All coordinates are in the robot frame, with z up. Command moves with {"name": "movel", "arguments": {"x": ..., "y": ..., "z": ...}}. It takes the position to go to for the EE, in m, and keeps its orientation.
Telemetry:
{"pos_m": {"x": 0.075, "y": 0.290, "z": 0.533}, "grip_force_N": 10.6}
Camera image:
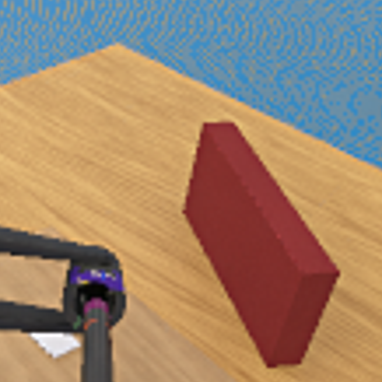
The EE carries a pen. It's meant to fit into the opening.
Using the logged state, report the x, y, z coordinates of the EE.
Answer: {"x": 0.075, "y": 0.290, "z": 0.533}

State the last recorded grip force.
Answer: 10.6 N

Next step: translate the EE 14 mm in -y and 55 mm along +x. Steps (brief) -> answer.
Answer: Now at {"x": 0.075, "y": 0.290, "z": 0.533}
Move by {"x": 0.055, "y": -0.014, "z": 0.000}
x: 0.075 + 0.055 = 0.130
y: 0.290 - 0.014 = 0.276
z: 0.533 + 0.000 = 0.533
Answer: {"name": "movel", "arguments": {"x": 0.130, "y": 0.276, "z": 0.533}}
